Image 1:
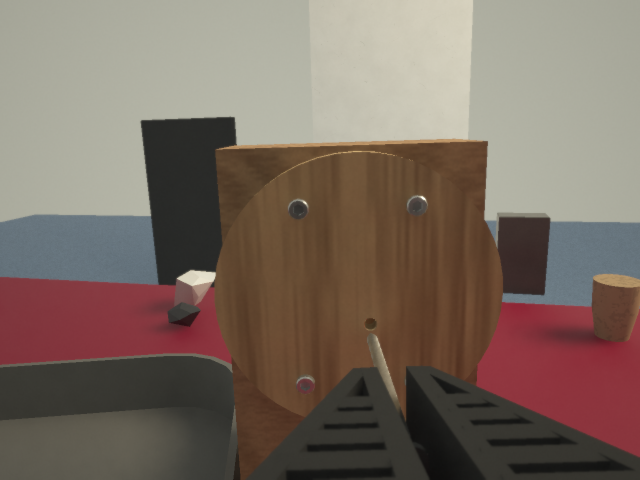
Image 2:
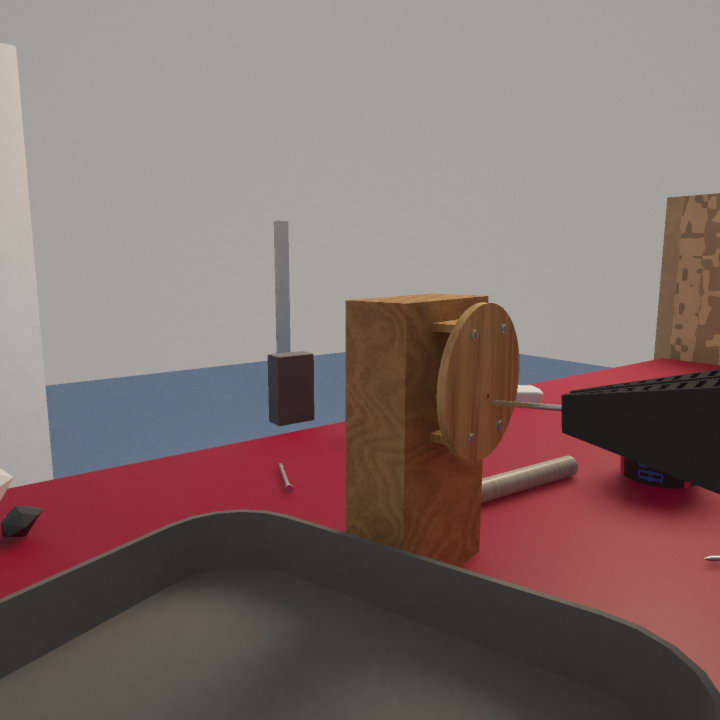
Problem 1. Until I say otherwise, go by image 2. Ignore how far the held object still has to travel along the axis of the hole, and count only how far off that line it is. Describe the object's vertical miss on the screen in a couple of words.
Too far down
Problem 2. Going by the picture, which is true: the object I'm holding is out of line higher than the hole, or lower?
lower
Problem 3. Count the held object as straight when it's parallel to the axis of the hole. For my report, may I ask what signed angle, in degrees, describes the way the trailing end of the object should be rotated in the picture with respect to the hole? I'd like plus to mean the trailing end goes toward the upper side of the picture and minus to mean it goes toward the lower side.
-4°
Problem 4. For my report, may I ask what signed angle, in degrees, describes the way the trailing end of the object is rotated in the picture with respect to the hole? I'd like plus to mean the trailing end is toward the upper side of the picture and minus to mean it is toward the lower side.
+4°
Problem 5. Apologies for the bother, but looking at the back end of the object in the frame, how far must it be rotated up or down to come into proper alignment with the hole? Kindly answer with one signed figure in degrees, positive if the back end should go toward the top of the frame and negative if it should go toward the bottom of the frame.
-4°
